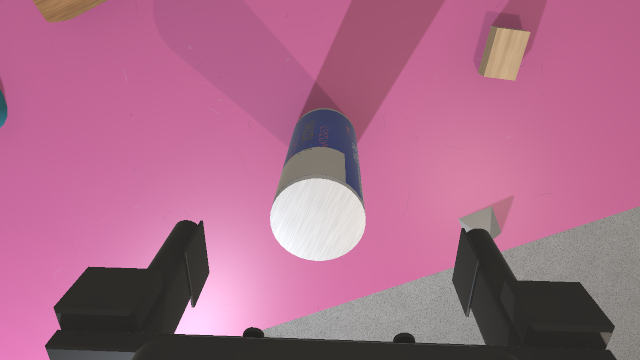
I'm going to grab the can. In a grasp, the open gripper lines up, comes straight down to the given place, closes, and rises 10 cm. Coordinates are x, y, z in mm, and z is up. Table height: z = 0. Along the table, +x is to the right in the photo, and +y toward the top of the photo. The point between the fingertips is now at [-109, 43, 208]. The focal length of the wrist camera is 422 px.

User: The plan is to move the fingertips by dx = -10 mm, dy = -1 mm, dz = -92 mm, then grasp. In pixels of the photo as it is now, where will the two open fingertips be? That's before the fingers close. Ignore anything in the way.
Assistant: [234, 153] and [395, 157]

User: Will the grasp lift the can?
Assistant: No
